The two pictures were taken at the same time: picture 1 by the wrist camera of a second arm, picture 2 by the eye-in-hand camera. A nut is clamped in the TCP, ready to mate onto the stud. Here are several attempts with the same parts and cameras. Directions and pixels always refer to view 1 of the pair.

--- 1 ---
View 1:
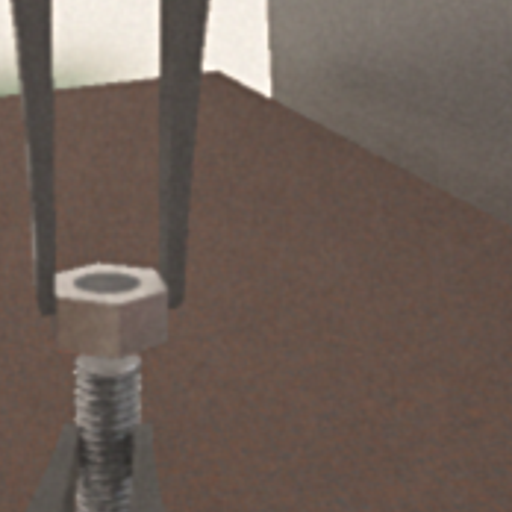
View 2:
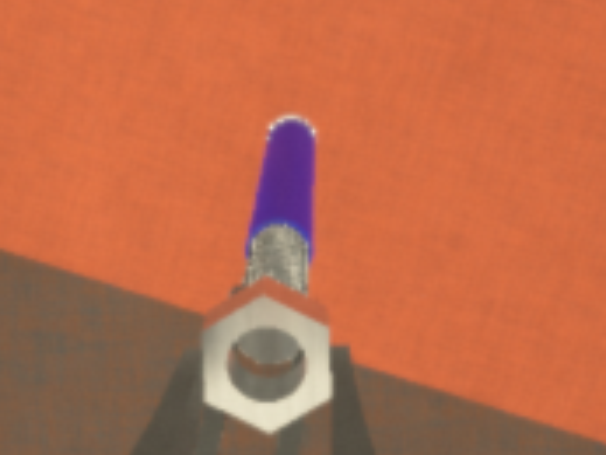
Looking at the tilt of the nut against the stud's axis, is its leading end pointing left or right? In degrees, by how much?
0 degrees

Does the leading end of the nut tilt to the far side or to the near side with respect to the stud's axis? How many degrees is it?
0 degrees

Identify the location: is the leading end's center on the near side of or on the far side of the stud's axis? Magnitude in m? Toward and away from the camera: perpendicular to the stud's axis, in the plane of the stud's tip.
0.0000 m
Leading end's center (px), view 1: (107, 336)
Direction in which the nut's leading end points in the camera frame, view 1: [0.00, 0.97, 0.26]

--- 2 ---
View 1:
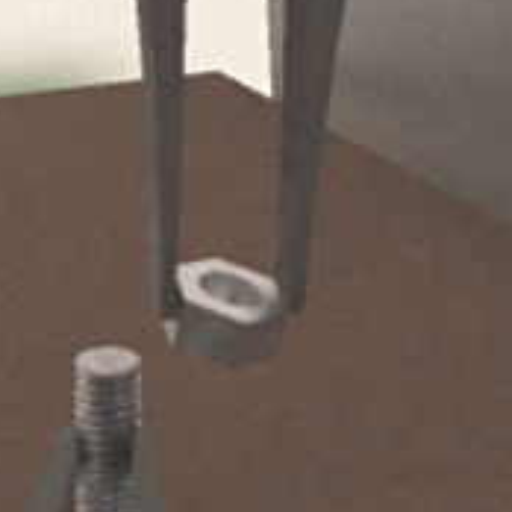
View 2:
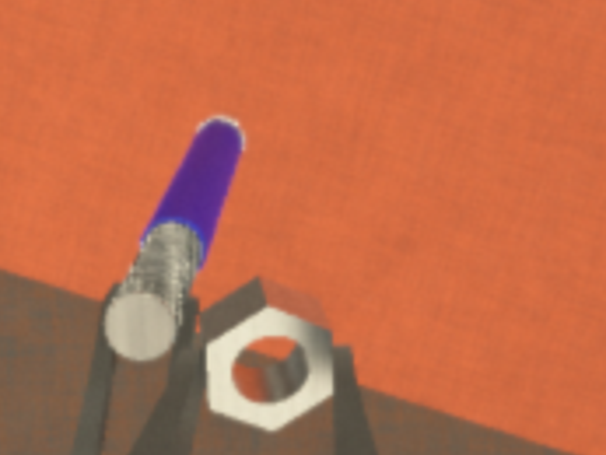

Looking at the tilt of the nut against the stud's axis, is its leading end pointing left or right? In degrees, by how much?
Left, 14 degrees

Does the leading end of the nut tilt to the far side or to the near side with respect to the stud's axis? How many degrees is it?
Far side, 10 degrees

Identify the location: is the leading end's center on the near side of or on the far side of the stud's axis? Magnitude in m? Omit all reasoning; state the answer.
Far side, 0.0029 m
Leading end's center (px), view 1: (215, 337)
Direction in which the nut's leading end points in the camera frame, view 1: [-0.23, 0.88, 0.41]

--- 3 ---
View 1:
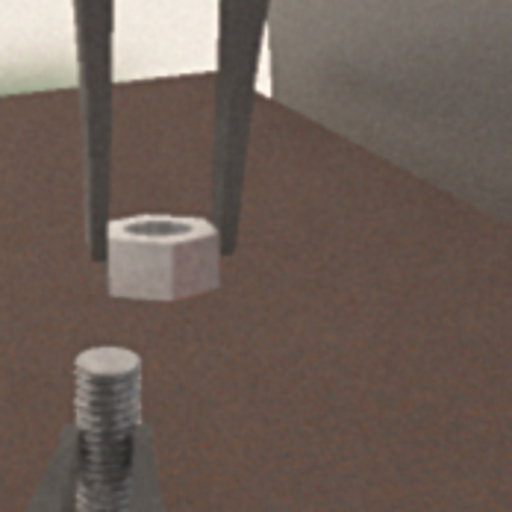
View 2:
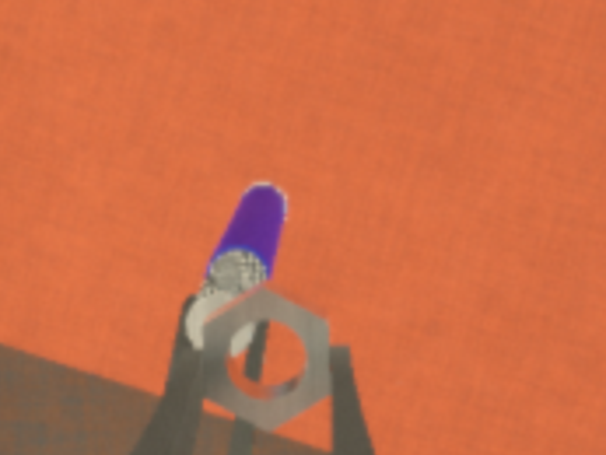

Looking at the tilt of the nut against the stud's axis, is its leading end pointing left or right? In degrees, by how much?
Right, 1 degree

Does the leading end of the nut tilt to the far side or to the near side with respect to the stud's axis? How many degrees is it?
Near side, 3 degrees

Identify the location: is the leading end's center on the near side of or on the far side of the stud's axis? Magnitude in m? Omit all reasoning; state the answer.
Far side, 0.0009 m
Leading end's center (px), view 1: (158, 284)
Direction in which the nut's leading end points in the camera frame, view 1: [0.01, 0.98, 0.21]

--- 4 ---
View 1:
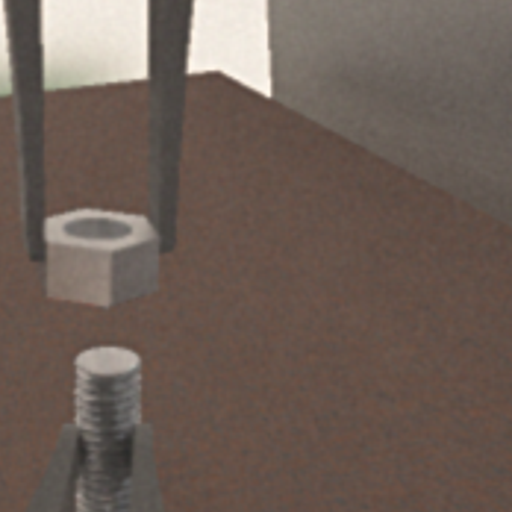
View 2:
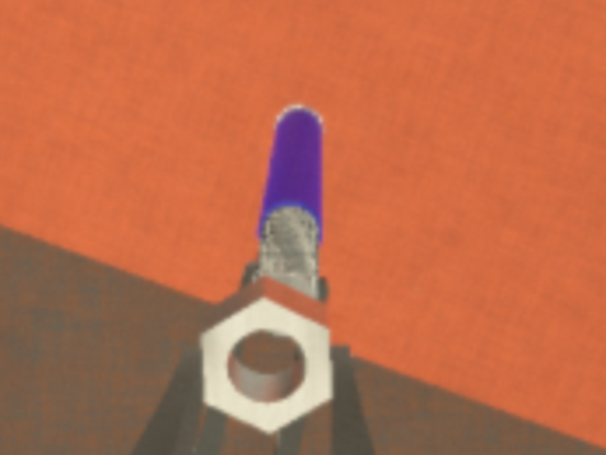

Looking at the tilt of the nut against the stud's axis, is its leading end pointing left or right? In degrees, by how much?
Left, 2 degrees

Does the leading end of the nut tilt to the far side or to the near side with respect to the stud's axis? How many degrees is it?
Far side, 3 degrees

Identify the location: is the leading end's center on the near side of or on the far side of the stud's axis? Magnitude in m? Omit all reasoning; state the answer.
Near side, 0.0009 m
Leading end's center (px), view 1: (96, 283)
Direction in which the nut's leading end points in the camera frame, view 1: [-0.03, 0.95, 0.31]

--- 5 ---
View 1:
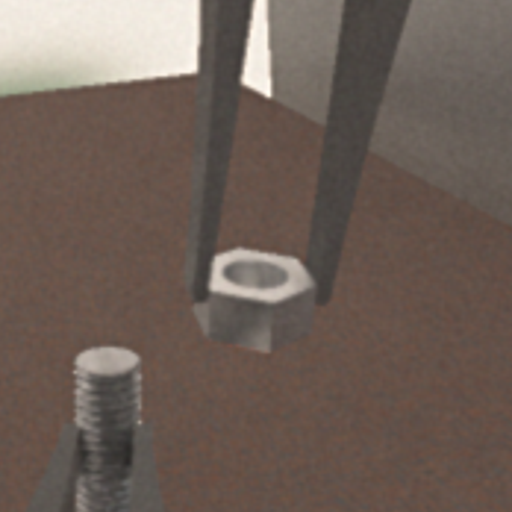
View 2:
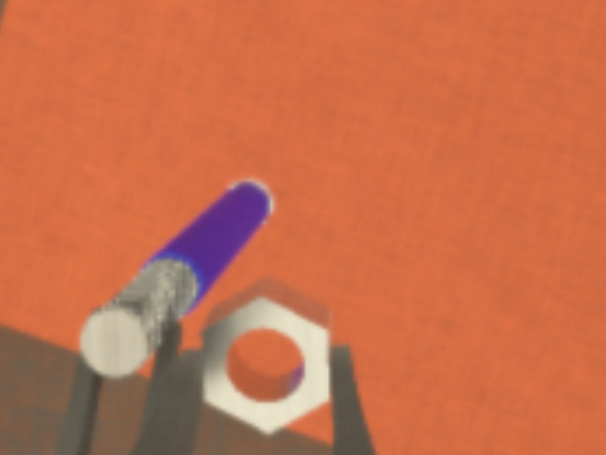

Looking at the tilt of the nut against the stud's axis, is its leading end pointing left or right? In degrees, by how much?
Left, 2 degrees

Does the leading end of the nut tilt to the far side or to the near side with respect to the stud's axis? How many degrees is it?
Far side, 7 degrees

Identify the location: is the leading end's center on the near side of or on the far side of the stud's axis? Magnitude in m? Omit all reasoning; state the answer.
Far side, 0.0065 m
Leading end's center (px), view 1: (250, 324)
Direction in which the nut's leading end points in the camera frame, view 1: [-0.03, 0.92, 0.38]
